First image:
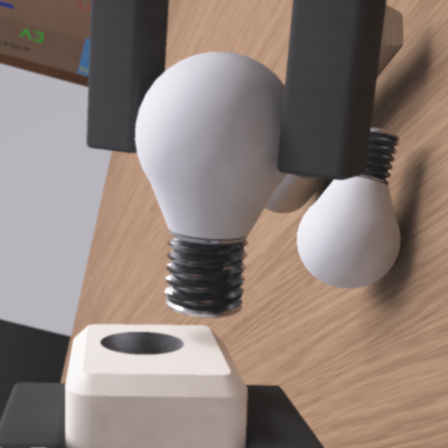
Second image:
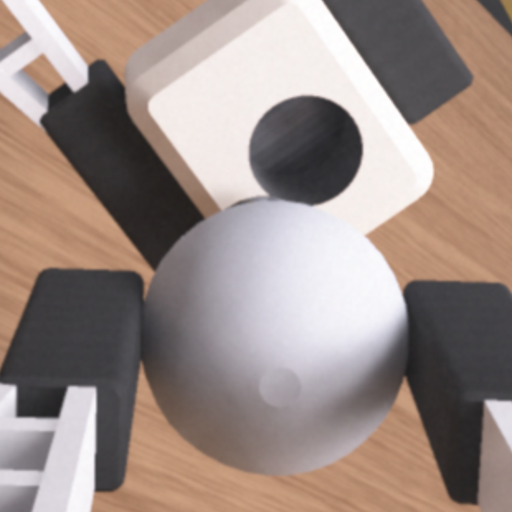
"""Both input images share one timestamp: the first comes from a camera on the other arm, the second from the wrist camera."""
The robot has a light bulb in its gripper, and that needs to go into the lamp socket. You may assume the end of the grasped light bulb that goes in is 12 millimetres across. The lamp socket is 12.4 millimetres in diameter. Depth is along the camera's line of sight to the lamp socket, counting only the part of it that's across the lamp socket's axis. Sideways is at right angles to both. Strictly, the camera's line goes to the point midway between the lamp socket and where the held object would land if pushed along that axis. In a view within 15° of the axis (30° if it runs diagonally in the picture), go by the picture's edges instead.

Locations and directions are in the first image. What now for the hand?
Swing the light bulb's rear end 2 degrees left and 5 degrees away from the camera, pivoting on its leading end. Move the light bulb 0.90 cm left and 0.53 cm towards the camera. Then push it straight in.
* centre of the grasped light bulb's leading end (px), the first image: (203, 306)
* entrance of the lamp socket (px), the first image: (142, 342)
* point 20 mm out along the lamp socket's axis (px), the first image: (144, 208)
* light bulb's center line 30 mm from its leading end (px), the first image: (218, 106)
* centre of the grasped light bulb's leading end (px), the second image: (262, 248)
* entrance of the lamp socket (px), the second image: (305, 151)
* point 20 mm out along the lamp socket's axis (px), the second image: (337, 210)
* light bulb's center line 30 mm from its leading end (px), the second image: (275, 351)
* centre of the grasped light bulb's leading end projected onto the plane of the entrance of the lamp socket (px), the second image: (257, 233)
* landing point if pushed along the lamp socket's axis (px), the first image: (202, 334)
